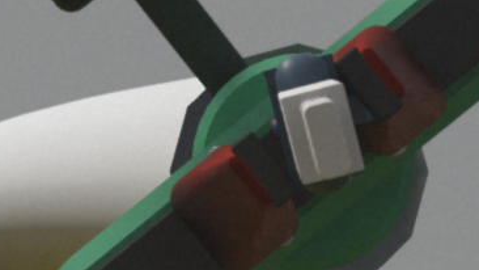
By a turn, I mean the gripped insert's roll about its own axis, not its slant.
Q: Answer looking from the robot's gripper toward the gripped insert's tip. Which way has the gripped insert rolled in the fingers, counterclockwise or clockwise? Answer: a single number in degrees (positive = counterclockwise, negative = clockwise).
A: 25
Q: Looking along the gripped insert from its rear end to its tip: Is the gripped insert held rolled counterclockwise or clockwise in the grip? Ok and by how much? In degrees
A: 25° counterclockwise
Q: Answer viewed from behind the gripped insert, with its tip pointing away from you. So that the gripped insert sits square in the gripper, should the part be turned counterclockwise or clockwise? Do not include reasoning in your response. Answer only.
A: Clockwise
